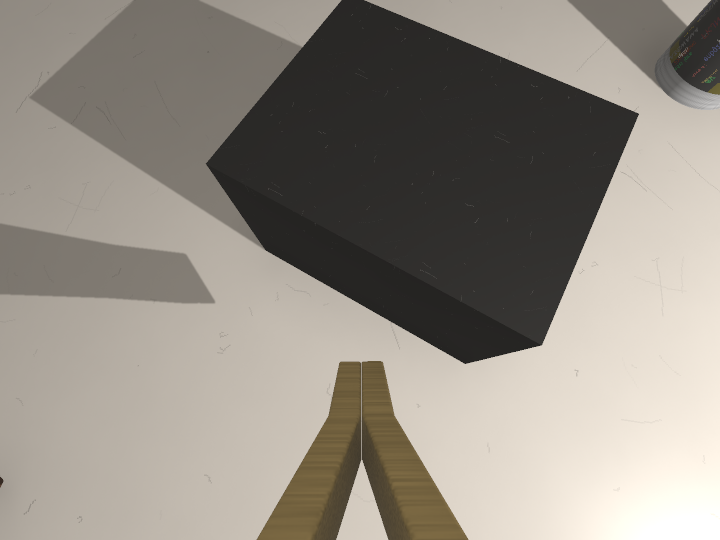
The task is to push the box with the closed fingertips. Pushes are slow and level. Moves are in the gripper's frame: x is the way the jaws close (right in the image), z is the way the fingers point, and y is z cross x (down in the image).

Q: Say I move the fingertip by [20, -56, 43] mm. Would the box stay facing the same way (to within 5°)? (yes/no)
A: yes

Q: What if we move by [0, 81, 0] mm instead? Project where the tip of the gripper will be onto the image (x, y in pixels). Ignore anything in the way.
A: [362, 521]

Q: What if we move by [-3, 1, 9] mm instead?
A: [354, 371]

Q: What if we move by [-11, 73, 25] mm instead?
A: [342, 464]
